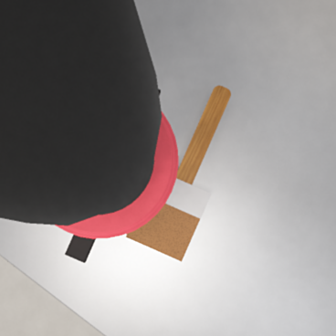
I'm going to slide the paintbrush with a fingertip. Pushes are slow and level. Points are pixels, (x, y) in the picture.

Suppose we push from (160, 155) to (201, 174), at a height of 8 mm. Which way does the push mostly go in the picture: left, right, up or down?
right

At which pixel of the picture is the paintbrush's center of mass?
(180, 187)

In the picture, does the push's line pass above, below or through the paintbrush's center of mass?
Above it

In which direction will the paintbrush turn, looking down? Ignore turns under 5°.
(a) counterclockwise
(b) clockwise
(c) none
b
